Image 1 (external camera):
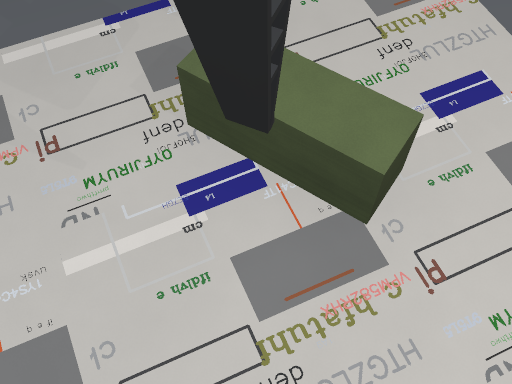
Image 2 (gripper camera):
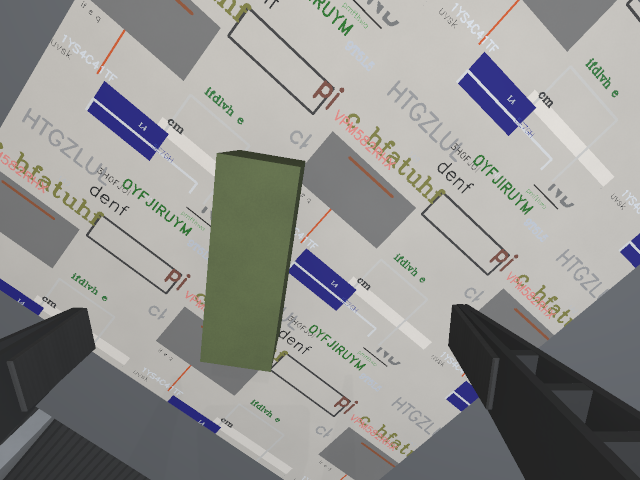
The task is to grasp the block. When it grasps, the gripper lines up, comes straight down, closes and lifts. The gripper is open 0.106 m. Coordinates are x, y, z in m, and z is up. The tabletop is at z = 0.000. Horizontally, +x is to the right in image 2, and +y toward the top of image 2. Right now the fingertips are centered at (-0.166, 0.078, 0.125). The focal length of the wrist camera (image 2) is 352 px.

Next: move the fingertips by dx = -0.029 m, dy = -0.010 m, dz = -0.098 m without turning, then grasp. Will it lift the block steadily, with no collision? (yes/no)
yes

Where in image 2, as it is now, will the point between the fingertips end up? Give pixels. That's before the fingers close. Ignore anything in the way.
(245, 253)

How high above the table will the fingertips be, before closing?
0.027 m

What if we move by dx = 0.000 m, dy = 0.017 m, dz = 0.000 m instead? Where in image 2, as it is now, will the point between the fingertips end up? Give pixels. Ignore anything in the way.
(267, 271)

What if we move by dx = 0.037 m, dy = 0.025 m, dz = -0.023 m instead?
(385, 225)

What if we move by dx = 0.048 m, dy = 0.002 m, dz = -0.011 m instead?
(421, 305)
